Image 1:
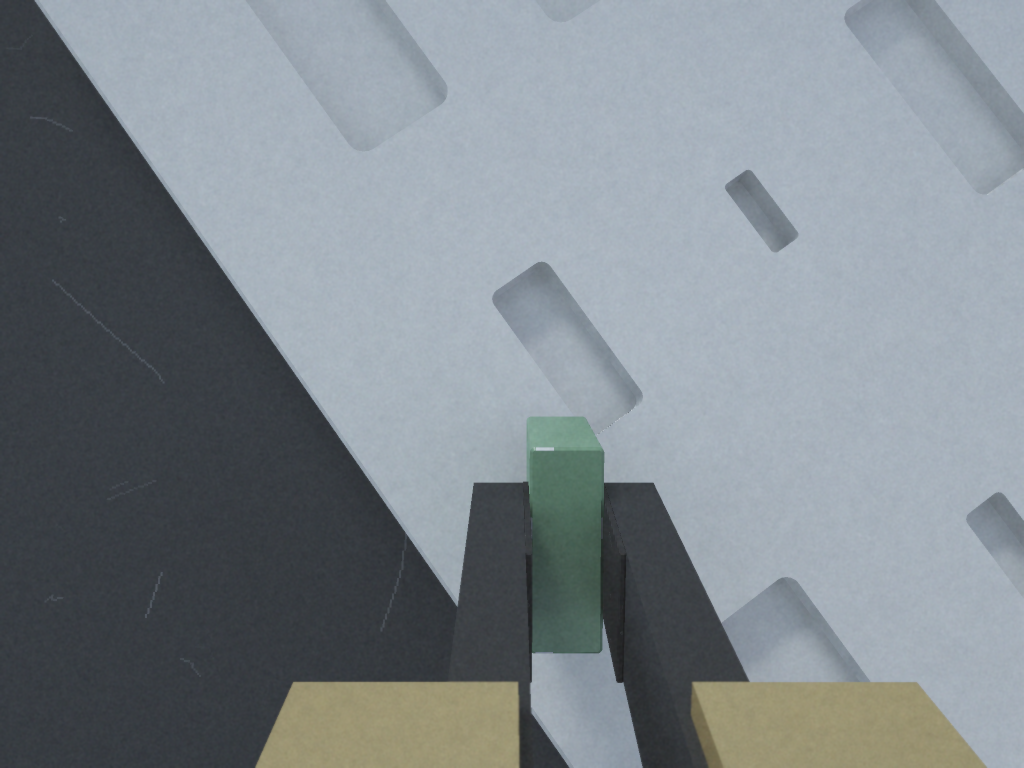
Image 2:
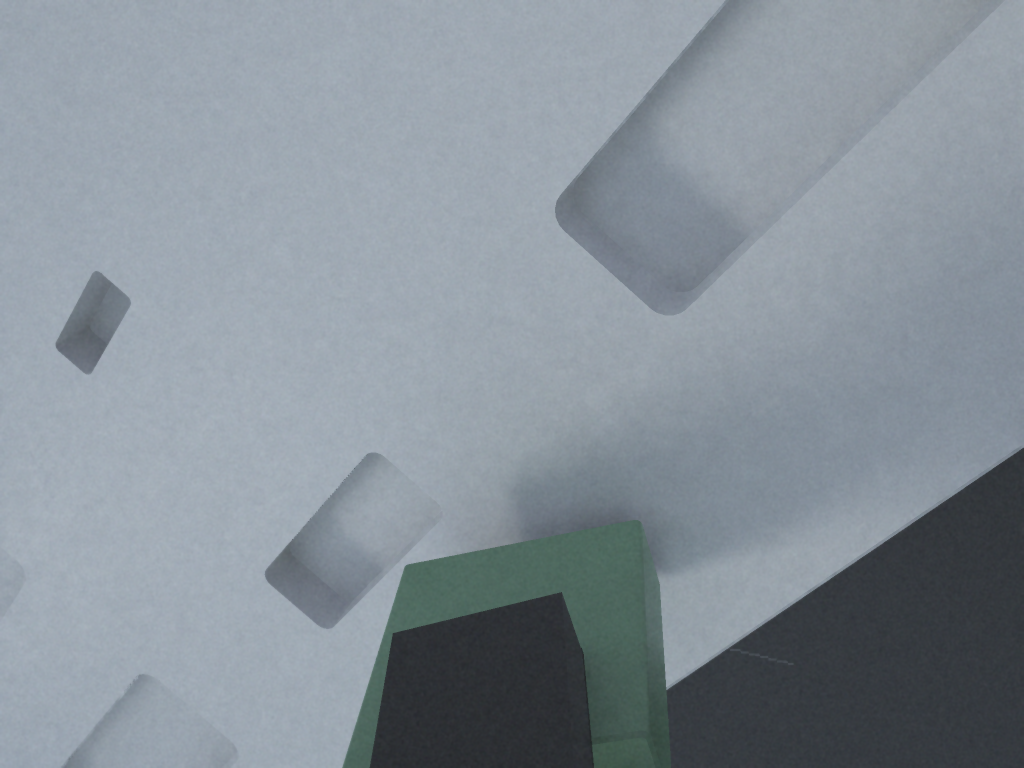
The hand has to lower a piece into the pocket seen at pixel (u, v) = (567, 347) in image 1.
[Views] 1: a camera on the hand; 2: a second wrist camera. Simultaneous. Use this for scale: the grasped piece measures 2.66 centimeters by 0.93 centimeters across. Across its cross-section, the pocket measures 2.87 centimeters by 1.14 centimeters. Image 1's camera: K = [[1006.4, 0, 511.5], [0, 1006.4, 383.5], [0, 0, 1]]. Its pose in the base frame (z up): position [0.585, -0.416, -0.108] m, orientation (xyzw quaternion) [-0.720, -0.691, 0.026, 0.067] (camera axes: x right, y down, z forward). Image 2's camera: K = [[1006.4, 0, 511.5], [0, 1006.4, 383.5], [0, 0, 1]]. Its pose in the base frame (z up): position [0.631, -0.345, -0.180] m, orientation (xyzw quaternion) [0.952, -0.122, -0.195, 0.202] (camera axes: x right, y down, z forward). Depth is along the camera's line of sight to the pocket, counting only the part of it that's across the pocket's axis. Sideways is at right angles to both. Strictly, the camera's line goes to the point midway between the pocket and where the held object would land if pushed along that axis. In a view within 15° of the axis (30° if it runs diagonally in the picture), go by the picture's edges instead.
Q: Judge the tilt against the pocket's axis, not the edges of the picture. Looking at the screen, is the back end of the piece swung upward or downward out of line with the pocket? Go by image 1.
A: downward
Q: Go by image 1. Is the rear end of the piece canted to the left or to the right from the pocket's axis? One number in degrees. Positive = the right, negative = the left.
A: -3
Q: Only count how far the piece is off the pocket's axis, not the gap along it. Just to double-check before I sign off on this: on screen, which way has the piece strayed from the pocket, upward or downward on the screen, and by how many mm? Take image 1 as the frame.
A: Downward, 25 mm
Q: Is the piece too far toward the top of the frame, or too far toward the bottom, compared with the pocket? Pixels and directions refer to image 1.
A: Too far toward the bottom
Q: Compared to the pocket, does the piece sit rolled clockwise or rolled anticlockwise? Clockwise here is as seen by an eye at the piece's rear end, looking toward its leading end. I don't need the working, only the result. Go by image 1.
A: Clockwise
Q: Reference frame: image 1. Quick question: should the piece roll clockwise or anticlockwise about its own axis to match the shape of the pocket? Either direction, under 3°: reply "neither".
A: Anticlockwise
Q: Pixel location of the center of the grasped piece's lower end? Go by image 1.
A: [556, 501]
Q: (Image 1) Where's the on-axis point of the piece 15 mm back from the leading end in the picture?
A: [560, 524]
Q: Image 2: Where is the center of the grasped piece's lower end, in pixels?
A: [530, 575]
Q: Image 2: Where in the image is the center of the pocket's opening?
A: [348, 546]
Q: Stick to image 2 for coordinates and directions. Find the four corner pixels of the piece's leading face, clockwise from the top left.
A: [402, 563], [640, 516], [661, 587], [429, 629]
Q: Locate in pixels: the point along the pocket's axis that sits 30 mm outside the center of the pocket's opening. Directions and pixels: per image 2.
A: [205, 723]
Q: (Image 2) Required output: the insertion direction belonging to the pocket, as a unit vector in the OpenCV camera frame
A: [0.32, -0.43, 0.84]
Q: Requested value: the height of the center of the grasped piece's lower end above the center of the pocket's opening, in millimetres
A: 4
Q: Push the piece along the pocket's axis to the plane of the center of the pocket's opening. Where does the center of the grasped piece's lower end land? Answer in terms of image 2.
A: [542, 553]
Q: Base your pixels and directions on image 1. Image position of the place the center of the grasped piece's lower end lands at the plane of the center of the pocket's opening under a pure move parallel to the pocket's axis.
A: [553, 501]
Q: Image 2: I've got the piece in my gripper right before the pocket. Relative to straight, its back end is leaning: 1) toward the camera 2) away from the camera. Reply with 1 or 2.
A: 1
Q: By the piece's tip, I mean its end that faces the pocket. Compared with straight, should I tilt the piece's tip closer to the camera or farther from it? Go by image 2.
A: Closer to the camera.
